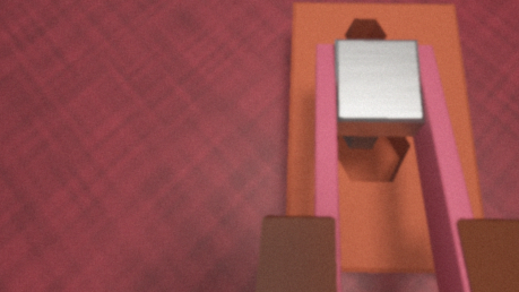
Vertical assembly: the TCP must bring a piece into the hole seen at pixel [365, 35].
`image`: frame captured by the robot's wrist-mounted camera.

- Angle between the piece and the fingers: 68°
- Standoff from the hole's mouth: 1.9 mm
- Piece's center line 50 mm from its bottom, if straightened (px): x=374, y=89
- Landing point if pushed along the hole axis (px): x=359, y=130
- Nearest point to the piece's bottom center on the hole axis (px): x=366, y=33
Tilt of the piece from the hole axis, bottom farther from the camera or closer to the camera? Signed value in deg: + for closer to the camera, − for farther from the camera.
0
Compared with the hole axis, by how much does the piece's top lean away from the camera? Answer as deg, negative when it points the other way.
0
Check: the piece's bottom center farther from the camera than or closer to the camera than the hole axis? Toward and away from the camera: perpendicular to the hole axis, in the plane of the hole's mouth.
Closer
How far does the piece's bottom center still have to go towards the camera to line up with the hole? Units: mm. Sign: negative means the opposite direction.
-38.8
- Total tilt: 0°
